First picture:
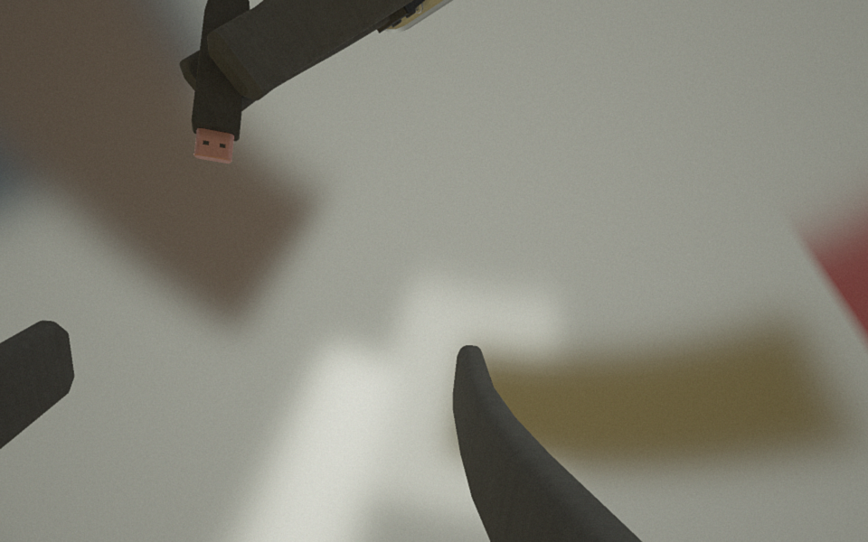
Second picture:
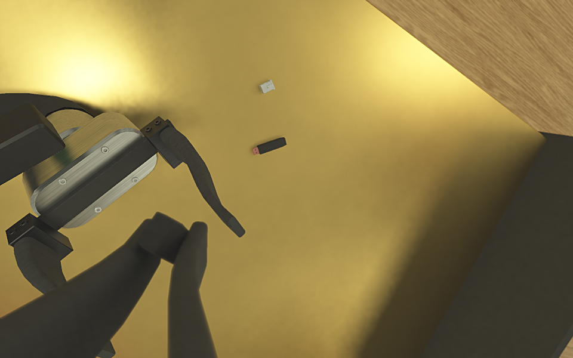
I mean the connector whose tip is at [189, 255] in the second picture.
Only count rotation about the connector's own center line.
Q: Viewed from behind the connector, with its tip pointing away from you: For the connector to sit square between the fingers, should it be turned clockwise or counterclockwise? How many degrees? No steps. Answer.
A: 26° counterclockwise
